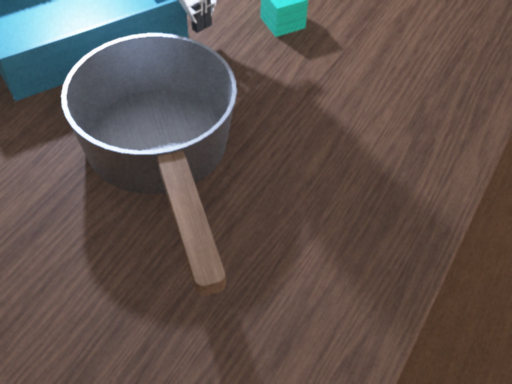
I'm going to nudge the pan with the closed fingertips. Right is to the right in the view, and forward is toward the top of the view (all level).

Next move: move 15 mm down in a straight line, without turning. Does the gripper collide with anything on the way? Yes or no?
No
